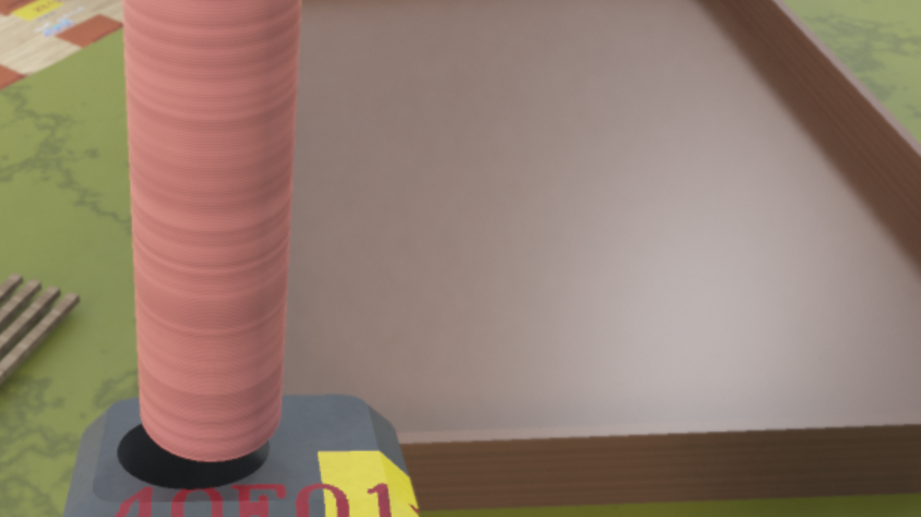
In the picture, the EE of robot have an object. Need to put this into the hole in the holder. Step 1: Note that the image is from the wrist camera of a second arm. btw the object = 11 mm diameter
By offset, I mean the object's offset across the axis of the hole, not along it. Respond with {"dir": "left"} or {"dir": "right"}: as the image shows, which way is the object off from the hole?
{"dir": "right"}
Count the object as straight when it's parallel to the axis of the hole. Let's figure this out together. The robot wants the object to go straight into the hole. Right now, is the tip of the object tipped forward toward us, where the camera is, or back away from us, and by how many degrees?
Back away from us, 17.2 degrees.
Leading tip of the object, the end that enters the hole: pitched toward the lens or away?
Away
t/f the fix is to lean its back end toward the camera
false
